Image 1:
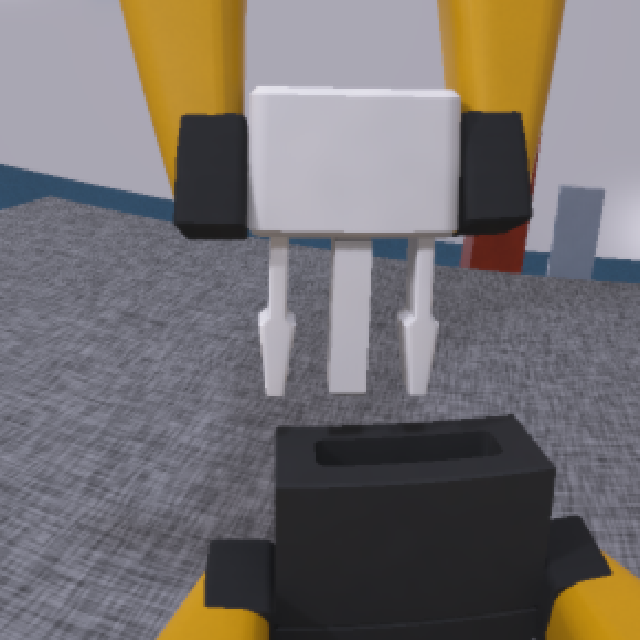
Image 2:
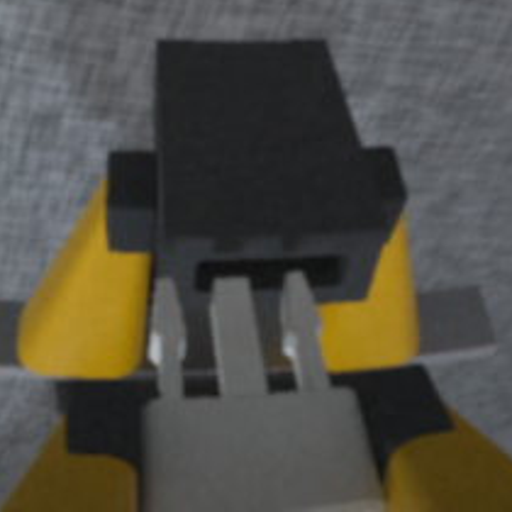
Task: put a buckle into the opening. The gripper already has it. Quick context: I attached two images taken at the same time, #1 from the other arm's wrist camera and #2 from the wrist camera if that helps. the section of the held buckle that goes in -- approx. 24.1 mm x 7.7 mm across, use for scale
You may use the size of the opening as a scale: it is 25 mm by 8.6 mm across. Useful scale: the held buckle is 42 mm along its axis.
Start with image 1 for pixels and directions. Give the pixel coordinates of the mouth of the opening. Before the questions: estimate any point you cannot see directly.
(407, 449)

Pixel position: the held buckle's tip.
(345, 387)

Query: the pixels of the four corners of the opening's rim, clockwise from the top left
(313, 440), (489, 429), (505, 454), (316, 466)

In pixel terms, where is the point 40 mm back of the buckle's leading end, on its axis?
(354, 102)

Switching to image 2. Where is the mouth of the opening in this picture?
(271, 274)

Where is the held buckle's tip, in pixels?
(228, 292)

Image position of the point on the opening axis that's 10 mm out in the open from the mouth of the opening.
(279, 321)

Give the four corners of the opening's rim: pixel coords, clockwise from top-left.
(196, 259), (351, 253), (342, 286), (192, 292)

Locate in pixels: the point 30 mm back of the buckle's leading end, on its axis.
(253, 459)

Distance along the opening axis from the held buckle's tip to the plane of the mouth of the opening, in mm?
7.8 mm

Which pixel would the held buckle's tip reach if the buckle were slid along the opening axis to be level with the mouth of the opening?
(224, 255)

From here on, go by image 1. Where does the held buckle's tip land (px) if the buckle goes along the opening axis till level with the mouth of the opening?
(344, 436)

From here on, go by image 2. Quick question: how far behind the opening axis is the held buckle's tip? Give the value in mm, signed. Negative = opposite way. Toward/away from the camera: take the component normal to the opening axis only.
-6.8

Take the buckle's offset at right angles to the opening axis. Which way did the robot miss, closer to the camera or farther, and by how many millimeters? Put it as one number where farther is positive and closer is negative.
-6.8 mm

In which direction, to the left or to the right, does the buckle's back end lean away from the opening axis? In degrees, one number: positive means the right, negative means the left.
1.7

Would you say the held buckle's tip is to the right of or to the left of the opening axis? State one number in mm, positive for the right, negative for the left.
-7.0

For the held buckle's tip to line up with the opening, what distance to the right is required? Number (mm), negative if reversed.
7.0

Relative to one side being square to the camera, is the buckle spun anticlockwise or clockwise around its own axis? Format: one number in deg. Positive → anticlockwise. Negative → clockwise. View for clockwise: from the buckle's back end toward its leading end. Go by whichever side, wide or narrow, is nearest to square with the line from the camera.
-10.2

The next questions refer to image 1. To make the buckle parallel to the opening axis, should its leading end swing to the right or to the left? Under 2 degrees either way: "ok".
ok

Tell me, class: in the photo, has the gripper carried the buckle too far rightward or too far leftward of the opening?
It has carried it too far leftward.

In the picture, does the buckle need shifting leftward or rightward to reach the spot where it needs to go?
It needs shifting rightward.
